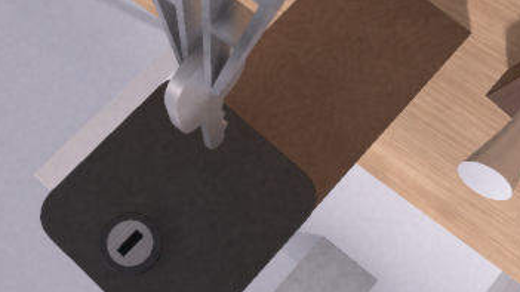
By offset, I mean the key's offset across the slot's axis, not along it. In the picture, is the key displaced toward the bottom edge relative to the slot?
No

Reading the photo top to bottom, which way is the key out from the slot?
Toward the top

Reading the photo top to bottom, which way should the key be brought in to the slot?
Toward the bottom

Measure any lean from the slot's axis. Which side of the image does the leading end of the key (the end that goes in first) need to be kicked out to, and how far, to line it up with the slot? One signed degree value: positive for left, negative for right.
5°

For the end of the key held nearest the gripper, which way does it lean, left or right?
left

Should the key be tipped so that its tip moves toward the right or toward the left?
Its tip should move toward the left.

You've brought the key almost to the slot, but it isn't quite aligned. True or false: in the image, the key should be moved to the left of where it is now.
True

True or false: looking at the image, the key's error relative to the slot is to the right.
True

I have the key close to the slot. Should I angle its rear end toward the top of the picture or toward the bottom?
Bottom

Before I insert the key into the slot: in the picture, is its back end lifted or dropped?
Lifted

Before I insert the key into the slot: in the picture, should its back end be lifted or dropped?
Dropped
